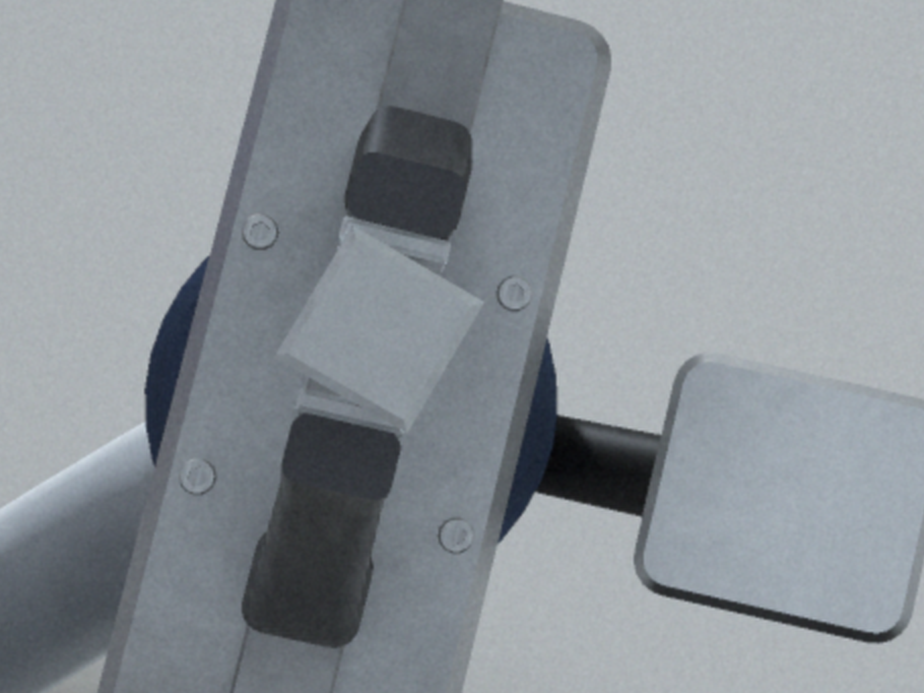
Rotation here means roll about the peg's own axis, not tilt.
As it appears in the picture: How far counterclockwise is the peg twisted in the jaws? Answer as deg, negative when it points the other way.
-17
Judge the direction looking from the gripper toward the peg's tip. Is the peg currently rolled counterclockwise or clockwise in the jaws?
counterclockwise
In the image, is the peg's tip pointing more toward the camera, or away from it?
toward
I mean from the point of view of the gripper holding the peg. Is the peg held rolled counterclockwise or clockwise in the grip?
counterclockwise
